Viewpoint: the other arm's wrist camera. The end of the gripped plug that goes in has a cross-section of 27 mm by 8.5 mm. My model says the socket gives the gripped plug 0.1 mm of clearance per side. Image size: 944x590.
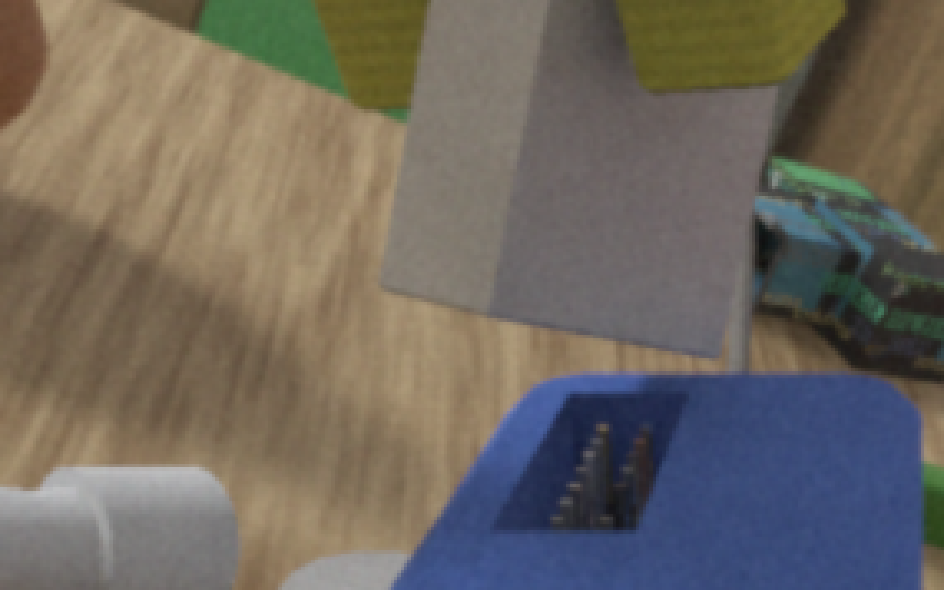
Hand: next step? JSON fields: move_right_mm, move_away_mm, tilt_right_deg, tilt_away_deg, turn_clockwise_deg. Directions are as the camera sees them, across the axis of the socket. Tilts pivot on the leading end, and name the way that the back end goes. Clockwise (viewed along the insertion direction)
{"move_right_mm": 1.7, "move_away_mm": -6.0, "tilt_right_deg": -16, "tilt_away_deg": -13, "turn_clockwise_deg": -27}
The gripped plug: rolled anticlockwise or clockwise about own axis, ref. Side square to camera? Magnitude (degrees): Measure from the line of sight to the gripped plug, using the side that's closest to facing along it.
36° clockwise
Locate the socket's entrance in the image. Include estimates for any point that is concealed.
[599, 455]
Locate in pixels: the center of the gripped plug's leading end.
[563, 328]
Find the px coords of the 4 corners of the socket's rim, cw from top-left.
[569, 393], [689, 393], [635, 532], [487, 532]
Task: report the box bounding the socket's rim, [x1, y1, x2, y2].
[487, 393, 689, 532]
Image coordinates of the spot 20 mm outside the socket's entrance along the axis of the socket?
[575, 143]
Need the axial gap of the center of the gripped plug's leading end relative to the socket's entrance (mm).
7
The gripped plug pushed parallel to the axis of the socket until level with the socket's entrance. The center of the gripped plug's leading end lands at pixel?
[571, 428]
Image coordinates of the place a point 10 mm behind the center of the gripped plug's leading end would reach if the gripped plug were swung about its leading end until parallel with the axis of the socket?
[550, 176]
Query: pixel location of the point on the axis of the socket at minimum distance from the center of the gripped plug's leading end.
[591, 351]
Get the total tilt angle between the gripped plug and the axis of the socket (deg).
21
